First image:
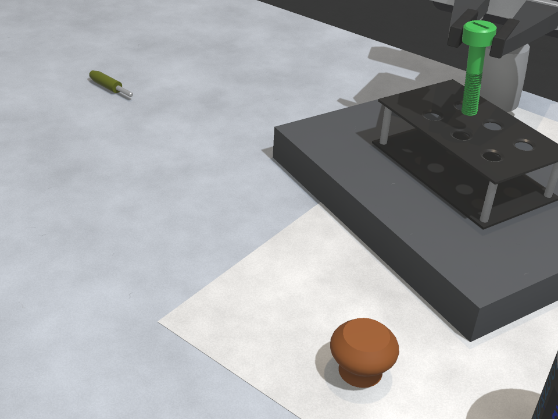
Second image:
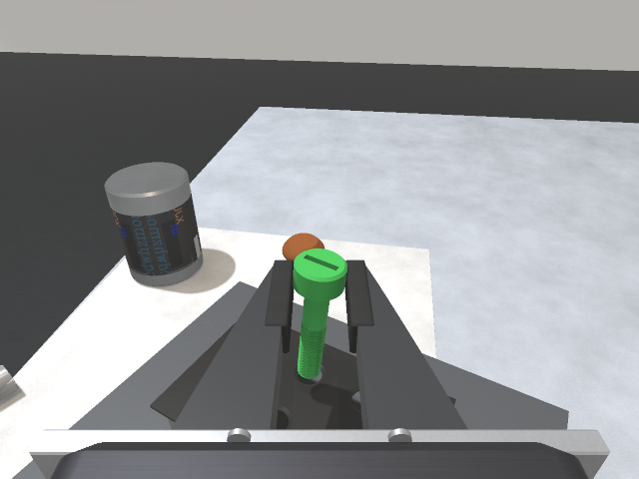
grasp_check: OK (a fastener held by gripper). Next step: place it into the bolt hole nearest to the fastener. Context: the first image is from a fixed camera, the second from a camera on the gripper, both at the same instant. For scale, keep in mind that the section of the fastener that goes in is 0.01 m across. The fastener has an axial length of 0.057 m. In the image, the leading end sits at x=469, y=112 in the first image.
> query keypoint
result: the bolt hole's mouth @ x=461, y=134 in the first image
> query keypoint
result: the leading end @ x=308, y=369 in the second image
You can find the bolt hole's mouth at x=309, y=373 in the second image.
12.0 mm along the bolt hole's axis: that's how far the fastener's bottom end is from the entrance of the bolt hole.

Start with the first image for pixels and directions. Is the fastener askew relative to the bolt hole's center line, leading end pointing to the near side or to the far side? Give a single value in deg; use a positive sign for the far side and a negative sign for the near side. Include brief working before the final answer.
If it were straight, the fastener would be seen about 63° from end-on
It's seen about 64° from end-on
Its upper end leans 64 - 63 = 1° to the far side, so its leading end points to the near side
Answer: -1
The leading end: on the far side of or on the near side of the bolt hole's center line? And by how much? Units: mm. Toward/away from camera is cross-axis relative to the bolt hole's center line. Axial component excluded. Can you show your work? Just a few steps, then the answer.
The first image: leading end at x=469, y=112, bolt hole at x=461, y=134
The second image: leading end at x=308, y=369, bolt hole at x=309, y=373
Let g be the gap along the axis, d the offset away from the first image's camera, and s the offset to the right in the first image
s ≈ 1.7 mm
In the first image it looks 14.4 mm out along the axis: 0.87 g + 0.49 d = 14.4
In the second image it looks 1.4 mm out along the axis: 0.64 g - 0.76 d - 0.13 s = 1.4
Solving: g = 12.0 mm, d = 8.0 mm
Answer: 8.0 mm to the far side
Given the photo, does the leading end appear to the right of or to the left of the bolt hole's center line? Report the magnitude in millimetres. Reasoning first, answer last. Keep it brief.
Leading end at x=469, y=112, bolt hole at x=461, y=134
Gap along the axis ≈ 12.0 mm
Pushed straight in, it lands at x=465, y=129
Its miss has a component of 2.8 px right
Scale that way ≈ 1.61 px/mm
Offset = 2.8 / 1.61 = 1.7 mm
Answer: 1.7 mm right
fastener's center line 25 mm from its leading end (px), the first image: x=473, y=75
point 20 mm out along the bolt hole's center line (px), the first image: x=467, y=106
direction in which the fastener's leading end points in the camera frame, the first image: [0.03, 0.83, 0.56]
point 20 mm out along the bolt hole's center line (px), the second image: x=309, y=342
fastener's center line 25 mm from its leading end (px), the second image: x=313, y=327
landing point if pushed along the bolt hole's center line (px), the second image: x=309, y=388
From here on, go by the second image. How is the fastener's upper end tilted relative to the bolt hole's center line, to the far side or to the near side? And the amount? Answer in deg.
0°
